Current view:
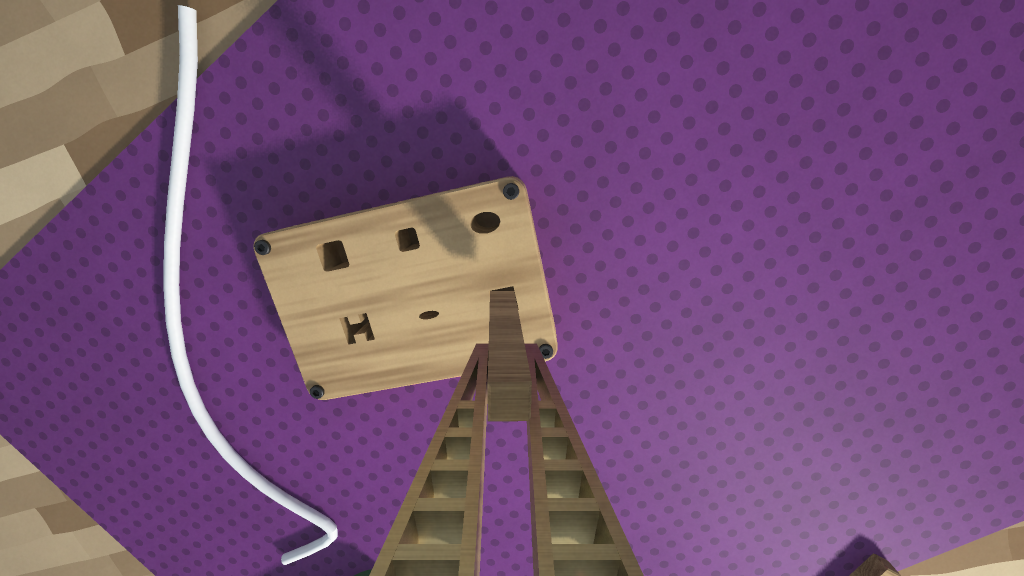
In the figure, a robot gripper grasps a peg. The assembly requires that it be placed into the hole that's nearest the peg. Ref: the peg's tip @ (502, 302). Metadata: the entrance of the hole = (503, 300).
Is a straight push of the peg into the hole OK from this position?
No. Swing the peg's tail end 5 deg left and 3 deg away from the camera, pivoting on its tip. Roll it 13 deg counterclockwise, as seen from its tail end. Move the peg 3 mm away from the camera. Then push it straight in.

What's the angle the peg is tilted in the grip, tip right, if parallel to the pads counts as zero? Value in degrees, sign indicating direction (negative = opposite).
-2

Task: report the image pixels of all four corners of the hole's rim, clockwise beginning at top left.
(488, 291), (513, 286), (518, 309), (494, 314)

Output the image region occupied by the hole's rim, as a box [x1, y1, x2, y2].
[488, 286, 518, 314]

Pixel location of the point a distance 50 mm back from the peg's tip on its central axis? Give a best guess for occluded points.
(505, 352)

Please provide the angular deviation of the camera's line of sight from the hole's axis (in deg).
19 deg

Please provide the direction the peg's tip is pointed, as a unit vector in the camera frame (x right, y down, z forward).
[-0.03, -0.24, 0.97]

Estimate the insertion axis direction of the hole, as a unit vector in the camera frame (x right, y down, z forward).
[0.06, -0.27, 0.96]

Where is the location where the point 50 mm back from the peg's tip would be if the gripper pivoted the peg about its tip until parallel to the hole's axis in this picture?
(488, 358)

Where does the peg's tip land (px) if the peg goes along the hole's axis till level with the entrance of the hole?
(504, 292)
